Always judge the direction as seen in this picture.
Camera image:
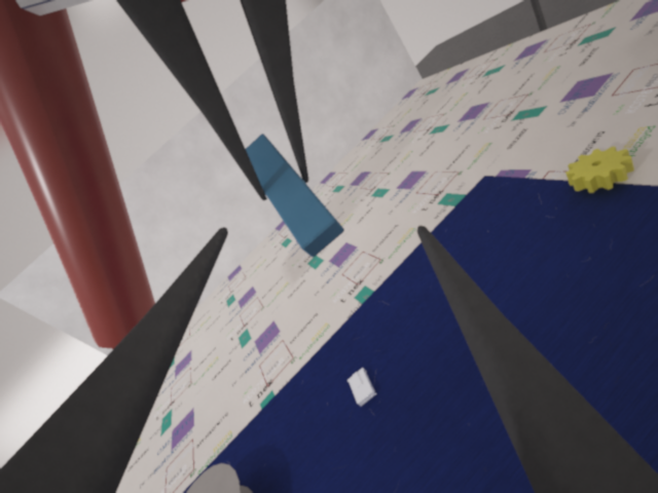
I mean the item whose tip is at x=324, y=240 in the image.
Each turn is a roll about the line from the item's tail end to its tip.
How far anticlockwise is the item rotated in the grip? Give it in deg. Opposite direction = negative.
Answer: 20

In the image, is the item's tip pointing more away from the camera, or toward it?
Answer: toward
